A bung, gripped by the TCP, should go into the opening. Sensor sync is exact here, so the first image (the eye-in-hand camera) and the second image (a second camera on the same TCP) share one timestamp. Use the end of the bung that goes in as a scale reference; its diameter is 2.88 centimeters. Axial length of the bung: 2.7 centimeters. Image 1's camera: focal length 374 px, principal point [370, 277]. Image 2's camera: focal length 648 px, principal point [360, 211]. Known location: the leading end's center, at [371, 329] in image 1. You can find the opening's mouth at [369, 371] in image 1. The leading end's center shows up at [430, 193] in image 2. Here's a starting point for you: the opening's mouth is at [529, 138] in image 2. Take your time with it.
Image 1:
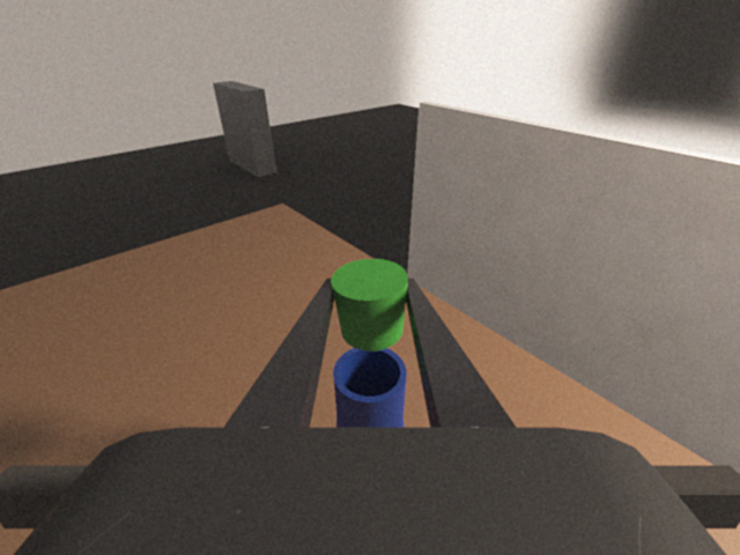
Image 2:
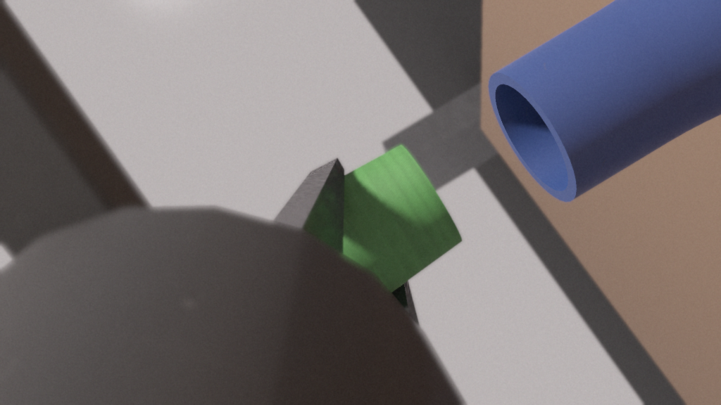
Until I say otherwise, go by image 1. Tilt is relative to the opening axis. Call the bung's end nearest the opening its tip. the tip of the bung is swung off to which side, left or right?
right
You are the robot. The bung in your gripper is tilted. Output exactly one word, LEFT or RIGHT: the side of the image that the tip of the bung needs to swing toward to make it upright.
LEFT
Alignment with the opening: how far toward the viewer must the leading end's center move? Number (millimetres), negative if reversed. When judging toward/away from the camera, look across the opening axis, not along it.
0.2
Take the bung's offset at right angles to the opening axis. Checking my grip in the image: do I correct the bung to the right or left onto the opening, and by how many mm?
Left, 0.9 mm
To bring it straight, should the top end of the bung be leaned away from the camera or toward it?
Lean it 2 degrees toward the camera.
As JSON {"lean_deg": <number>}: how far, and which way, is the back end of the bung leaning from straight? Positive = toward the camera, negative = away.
{"lean_deg": -2}
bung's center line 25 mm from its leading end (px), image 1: [369, 281]
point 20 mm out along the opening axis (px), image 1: [369, 341]
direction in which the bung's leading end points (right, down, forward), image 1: [0.04, 0.84, 0.54]
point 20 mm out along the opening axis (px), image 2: [457, 181]
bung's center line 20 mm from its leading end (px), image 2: [359, 238]
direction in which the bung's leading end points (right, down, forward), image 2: [0.85, -0.53, -0.02]
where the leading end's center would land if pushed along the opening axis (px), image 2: [528, 134]
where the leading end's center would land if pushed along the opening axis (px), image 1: [371, 370]
